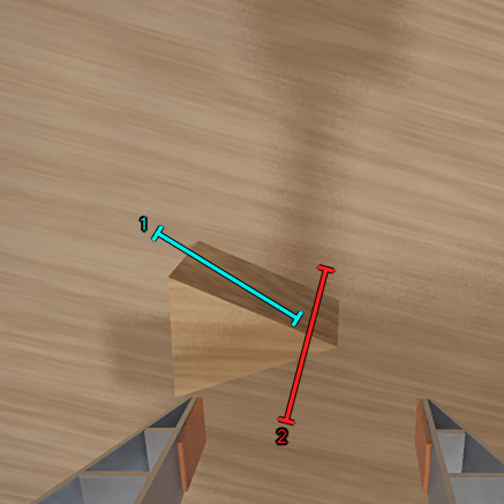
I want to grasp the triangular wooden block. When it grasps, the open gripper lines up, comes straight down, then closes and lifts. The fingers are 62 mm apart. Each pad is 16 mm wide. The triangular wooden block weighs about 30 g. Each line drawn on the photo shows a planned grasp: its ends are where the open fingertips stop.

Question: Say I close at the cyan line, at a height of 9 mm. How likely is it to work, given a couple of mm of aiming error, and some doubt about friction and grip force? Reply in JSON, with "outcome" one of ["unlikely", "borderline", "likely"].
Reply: {"outcome": "unlikely"}
